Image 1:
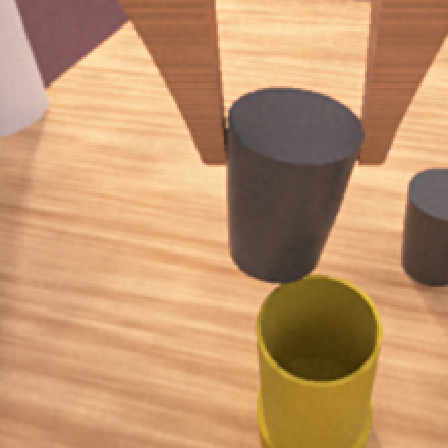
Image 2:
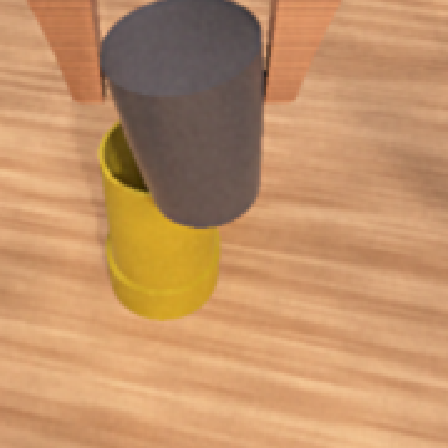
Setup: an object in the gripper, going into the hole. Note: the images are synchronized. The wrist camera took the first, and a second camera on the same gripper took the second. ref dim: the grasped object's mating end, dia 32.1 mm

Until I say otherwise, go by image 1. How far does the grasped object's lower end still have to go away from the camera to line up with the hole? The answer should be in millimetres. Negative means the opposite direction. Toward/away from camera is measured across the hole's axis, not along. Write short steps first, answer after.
Image 1: leading end at [275, 246], hole at [318, 324]
Image 2: leading end at [205, 182], hole at [159, 149]
Let g be the gap along the axis, d the offset away from image 1's camera, and s the offset to the right in image 1
s ≈ -12.9 mm
In image 1 it looks 21.5 mm out along the axis: 0.55 g + 0.83 d + 0.07 s = 21.5
In image 2 it looks -9.0 mm out along the axis: 0.69 g - 0.72 d + 0.05 s = -9.0
Solving: g = 9.5 mm, d = 20.7 mm
=> -20.7
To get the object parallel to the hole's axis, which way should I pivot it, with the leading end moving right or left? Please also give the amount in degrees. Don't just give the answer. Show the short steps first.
Leading end at [275, 246]
30 mm back along its center line: [288, 169]
If it were straight, that would be at [272, 169]
The difference has a component of 16.1 px right
At about 3.76 px/mm, that's 16.1 / 3.76 = 4.3 mm
Its top leans asin(4.3 / 30) = 8° that way, so its leading end points left
=> 8° right
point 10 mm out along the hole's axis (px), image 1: [320, 303]
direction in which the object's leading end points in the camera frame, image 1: [-0.14, 0.79, 0.60]
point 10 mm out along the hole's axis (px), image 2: [158, 124]
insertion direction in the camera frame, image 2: [0.00, 0.75, 0.66]
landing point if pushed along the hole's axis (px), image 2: [204, 206]
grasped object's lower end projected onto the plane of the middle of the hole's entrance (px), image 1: [275, 266]
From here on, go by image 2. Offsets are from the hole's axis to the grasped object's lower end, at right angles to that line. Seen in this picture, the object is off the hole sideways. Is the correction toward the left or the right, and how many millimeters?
Toward the left, 12.6 mm
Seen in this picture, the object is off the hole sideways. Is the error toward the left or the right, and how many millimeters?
Toward the right, 12.6 mm
